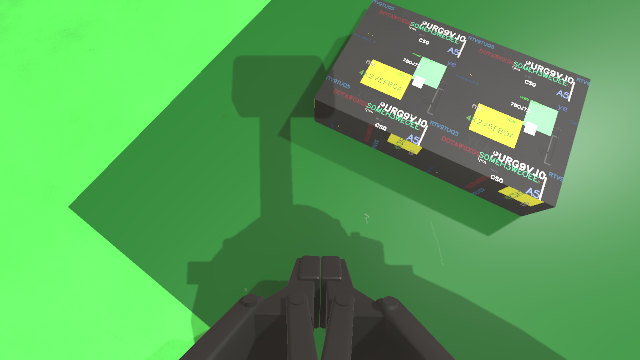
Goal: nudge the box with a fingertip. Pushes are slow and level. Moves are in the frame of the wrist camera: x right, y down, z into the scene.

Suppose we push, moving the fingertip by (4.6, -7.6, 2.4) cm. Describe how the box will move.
It slides, and turns clockwise by about 10° (seen from above).

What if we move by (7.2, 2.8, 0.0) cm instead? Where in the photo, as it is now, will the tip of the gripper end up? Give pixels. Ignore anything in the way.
(489, 346)
